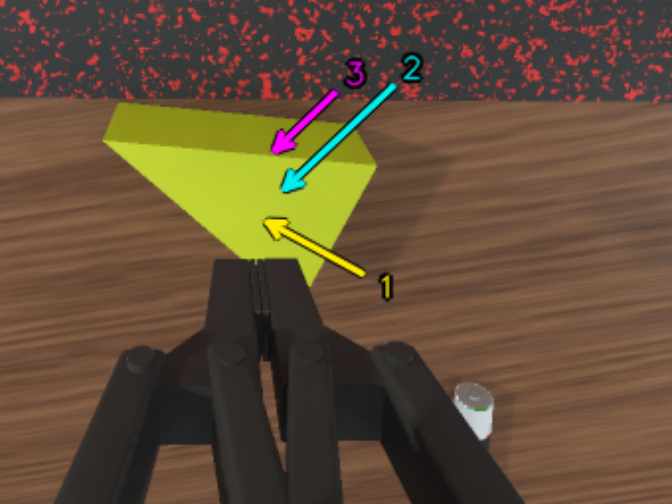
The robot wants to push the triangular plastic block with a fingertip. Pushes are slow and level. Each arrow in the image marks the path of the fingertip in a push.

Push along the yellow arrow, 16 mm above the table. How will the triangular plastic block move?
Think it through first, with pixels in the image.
The push goes from [362, 273] to [267, 222].
In the image, it goes mostly left.
The center of mass is at [257, 181]. Projected to the push's height, it's at [256, 175].
The push's line passes below the center of mass.
Pushing left, below the center of mass, turns it clockwise.
Answer: It slides, and turns clockwise by about 35° (seen from above).
